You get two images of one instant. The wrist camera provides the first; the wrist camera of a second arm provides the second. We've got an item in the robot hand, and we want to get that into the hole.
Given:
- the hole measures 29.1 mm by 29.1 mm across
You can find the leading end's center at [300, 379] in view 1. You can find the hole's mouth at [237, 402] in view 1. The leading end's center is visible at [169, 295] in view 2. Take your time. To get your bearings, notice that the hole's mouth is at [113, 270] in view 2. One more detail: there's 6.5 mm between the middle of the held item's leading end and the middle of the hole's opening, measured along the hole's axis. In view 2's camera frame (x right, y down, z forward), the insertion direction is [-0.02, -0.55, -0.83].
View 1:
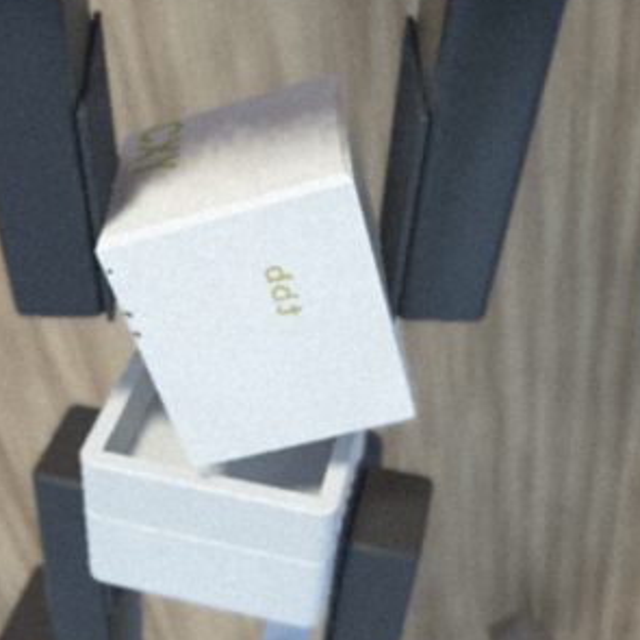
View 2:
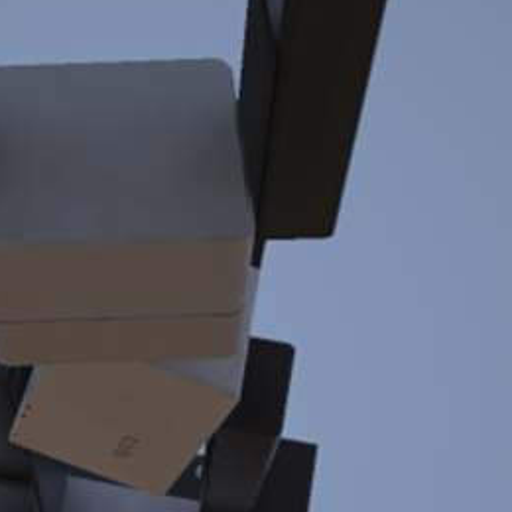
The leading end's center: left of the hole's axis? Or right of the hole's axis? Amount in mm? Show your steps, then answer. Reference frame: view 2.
Leading end at [169, 295], hole at [113, 270]
Gap along the axis ≈ 6.5 mm
Pushed straight in, it lands at [170, 266]
Its miss has a component of 57.2 px right
Scale that way ≈ 6.77 px/mm
Offset = 57.2 / 6.77 = 8.4 mm
=> Right, 8.4 mm
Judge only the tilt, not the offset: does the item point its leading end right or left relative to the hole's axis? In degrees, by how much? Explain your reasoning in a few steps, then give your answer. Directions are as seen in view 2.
Leading end at [169, 295]
30 mm back along its center line: [106, 400]
If it were straight, that would be at [165, 405]
The difference has a component of 58.9 px left
At about 5.63 px/mm, that's 58.9 / 5.63 = 10.5 mm
Its tail end leans asin(10.5 / 30) = 20° that way, so its leading end points right
=> Right, 20°
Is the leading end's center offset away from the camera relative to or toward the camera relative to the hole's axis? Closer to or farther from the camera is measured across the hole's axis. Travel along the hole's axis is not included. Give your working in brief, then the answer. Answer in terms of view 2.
Leading end at [169, 295], hole at [113, 270]
Gap along the axis ≈ 6.5 mm
Pushed straight in, it lands at [170, 266]
Its miss has a component of 3.9 px away from the camera
Scale that way ≈ 5.08 px/mm
Offset = 3.9 / 5.08 = 0.8 mm
=> Away
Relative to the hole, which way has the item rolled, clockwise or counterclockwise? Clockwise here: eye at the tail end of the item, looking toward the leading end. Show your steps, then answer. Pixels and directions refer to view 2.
Across its leading end, its midline runs from [89, 262] to [247, 327]
Matched to the hole, that would run from [87, 278] to [248, 311]
So it's rolled about 14° counterclockwise
=> Counterclockwise
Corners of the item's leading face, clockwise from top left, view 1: [209, 347], [390, 301], [409, 418], [201, 466]
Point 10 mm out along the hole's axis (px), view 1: [240, 344]
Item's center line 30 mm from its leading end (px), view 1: [231, 174]
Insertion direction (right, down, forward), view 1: [-0.06, 0.70, 0.71]
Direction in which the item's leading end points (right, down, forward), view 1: [0.29, 0.72, 0.63]
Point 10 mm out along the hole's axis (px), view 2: [115, 314]
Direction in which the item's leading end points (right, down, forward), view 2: [0.33, -0.52, -0.79]
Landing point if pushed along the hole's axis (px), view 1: [296, 416]
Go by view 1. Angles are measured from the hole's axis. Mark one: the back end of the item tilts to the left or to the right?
left
